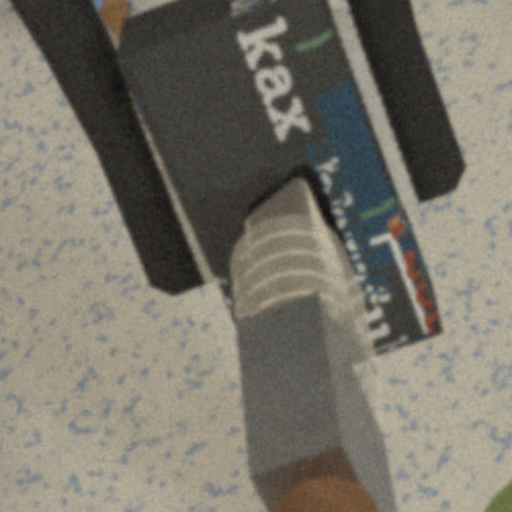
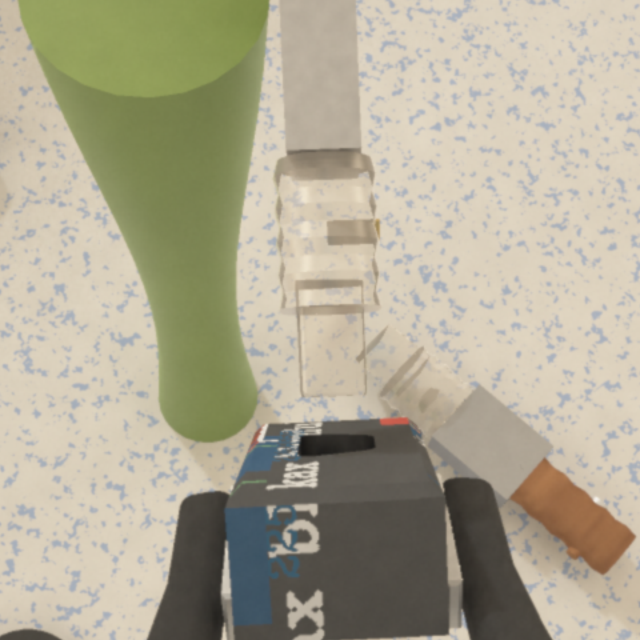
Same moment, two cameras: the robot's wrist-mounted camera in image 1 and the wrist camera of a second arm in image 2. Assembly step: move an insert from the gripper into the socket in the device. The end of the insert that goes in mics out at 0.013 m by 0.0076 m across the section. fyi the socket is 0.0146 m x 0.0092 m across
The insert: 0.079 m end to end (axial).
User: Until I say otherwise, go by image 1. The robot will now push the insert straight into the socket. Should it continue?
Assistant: Not yet. Tilt the insert's rear end 2.1 degrees left and 7.9 degrees toward the camera, pivoting on its tip. Move the insert 0.7 mm right and 2.3 mm away from the camera. Then slide it straight in.
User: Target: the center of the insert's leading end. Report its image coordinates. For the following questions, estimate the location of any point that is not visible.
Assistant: (291, 236)
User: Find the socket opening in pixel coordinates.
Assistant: (297, 234)
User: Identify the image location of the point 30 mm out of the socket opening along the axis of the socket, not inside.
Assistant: (307, 355)
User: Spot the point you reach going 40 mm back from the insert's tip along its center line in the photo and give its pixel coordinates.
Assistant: (323, 465)
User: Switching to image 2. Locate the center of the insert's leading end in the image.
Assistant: (334, 396)
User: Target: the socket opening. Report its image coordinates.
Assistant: (336, 443)
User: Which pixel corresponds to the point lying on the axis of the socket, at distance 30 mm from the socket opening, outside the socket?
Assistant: (324, 187)
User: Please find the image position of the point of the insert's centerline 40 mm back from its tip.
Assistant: (319, 47)
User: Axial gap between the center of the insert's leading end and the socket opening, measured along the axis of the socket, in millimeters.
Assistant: 6.1 mm
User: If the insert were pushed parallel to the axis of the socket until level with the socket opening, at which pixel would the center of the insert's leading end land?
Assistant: (336, 447)
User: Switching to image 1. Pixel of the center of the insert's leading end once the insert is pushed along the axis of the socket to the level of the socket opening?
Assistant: (289, 214)
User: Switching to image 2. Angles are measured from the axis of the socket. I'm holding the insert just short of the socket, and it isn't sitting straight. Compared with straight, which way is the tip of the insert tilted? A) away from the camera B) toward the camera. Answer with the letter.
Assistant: B
